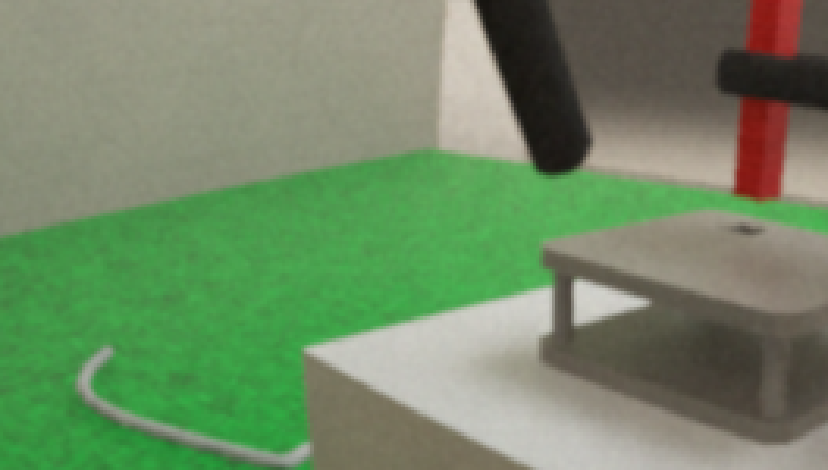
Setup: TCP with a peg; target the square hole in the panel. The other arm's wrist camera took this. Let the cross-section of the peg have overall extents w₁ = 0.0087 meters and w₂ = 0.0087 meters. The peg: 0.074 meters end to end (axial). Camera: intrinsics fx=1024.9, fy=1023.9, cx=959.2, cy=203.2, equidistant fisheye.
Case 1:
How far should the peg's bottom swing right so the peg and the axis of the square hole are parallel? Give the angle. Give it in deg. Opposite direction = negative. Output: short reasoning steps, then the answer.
Bottom at (756, 197)
30 mm back along its center line: (768, 77)
If it were straight, that would be at (768, 77)
The difference has a component of 0.0 px left
At about 4.06 px/mm, that's 0.0 / 4.06 = 0.0 mm
Its tail end leans asin(0.0 / 30) = 0° that way
Answer: 0
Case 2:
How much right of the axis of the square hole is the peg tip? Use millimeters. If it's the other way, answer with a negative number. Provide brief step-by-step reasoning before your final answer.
Bottom at (756, 197), square hole at (745, 229)
Gap along the axis ≈ 8.6 mm
Pushed straight in, it lands at (754, 231)
Its miss has a component of 9.1 px right
Scale that way ≈ 3.95 px/mm
Offset = 9.1 / 3.95 = 2.3 mm
Answer: 2.3
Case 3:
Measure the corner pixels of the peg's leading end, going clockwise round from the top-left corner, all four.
(732, 196), (753, 192), (781, 198), (760, 202)
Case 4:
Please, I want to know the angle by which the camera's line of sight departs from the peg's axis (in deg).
79
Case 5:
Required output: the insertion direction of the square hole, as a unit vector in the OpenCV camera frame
[-0.12, 0.98, 0.17]
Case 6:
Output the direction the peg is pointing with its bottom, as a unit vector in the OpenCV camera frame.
[-0.12, 0.98, 0.17]
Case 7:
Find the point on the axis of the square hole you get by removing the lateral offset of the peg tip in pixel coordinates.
(747, 195)
